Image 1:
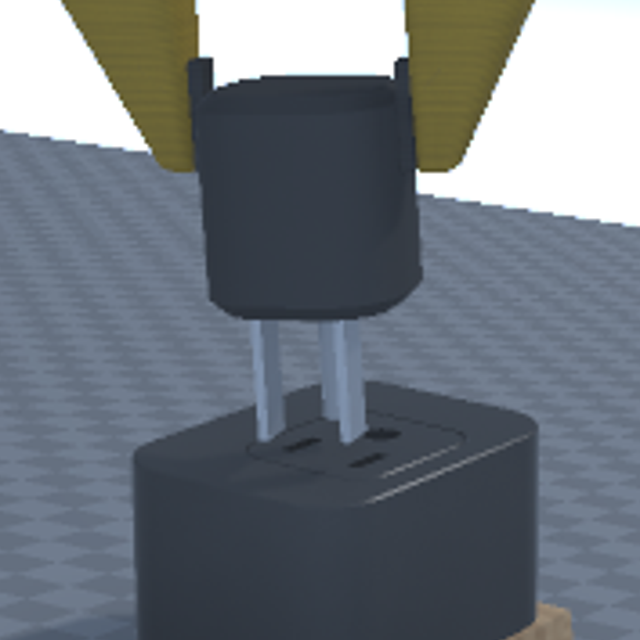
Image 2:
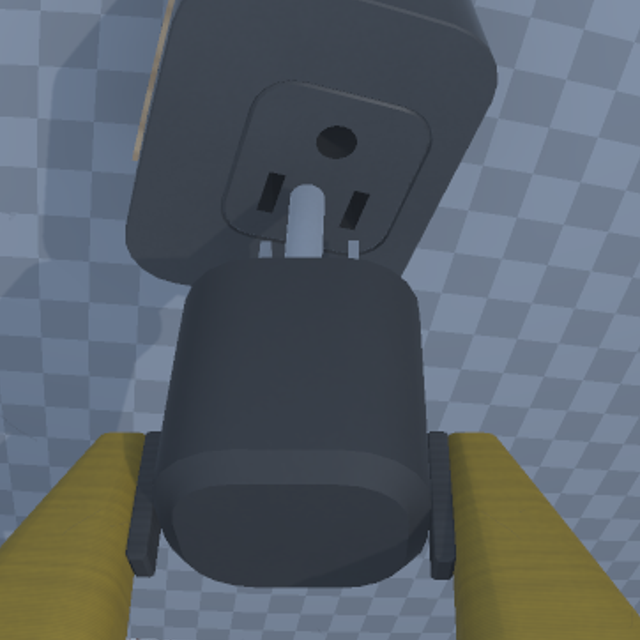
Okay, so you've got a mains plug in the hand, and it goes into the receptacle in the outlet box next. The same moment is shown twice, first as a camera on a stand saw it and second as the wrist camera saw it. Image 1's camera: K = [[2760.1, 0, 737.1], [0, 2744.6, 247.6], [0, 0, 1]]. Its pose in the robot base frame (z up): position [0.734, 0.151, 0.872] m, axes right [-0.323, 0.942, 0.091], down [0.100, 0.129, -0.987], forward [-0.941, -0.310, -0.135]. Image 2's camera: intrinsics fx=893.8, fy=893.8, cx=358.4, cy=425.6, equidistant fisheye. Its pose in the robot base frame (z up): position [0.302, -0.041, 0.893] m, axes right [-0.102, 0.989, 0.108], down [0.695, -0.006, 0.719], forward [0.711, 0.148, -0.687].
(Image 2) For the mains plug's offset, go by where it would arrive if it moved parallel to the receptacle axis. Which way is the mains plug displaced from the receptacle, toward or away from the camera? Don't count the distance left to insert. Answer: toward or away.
away
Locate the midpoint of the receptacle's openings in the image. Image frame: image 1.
x=356, y=444
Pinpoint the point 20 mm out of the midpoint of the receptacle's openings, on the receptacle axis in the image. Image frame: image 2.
x=330, y=270
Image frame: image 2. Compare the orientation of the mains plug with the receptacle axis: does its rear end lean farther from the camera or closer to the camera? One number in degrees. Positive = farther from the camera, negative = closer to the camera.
-1
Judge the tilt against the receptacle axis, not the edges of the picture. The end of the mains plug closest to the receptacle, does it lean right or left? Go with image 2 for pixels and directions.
It leans right.
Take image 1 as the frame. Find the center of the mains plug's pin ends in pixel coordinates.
x=325, y=428
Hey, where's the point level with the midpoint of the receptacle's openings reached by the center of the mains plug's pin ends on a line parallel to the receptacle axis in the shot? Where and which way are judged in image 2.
x=308, y=210
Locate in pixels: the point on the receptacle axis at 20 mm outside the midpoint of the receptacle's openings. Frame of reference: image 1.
x=355, y=316
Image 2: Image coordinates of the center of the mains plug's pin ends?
x=309, y=228
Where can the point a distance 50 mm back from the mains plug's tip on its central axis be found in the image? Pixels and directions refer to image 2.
x=292, y=528
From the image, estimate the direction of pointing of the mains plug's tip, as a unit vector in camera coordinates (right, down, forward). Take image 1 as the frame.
[0.04, 0.98, 0.20]
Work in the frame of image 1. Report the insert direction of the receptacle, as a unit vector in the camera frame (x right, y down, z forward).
[-0.02, 0.97, 0.24]
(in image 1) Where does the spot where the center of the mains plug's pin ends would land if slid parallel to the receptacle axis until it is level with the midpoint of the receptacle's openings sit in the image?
x=326, y=455
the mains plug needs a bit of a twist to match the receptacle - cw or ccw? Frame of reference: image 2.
cw
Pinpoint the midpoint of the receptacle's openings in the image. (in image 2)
x=323, y=174
